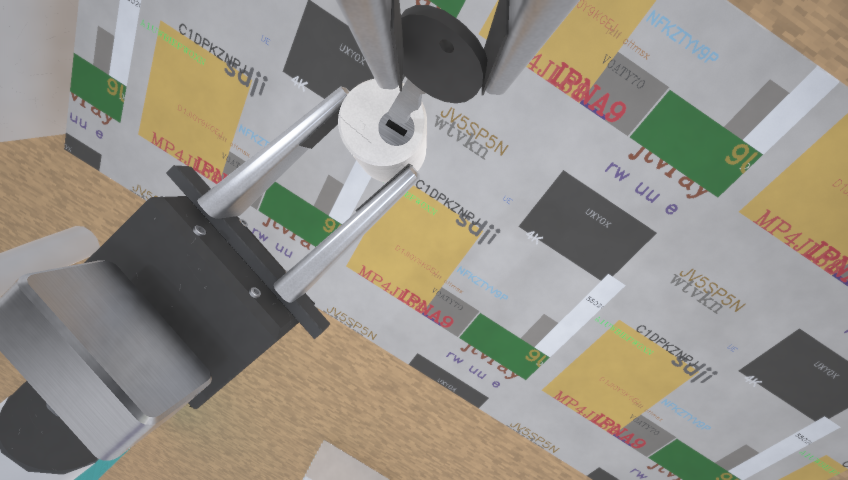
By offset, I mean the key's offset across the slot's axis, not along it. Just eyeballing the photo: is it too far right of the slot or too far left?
It's too far right.
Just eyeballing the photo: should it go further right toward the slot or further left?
It should go further left.
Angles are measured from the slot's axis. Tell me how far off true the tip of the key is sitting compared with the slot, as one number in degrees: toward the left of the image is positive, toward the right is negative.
20°
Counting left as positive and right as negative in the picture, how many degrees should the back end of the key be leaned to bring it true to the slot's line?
20°
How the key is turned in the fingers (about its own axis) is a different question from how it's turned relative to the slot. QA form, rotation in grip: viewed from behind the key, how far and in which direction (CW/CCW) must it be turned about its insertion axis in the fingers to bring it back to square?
27° CCW
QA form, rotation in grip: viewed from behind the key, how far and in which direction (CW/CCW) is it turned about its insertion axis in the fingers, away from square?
27° CW
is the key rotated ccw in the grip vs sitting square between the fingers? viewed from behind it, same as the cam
no
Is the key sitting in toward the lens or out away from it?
out
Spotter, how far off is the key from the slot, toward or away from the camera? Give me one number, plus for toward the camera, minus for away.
-1.0 mm
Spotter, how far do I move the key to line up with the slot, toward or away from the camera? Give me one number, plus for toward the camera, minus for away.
+1.0 mm
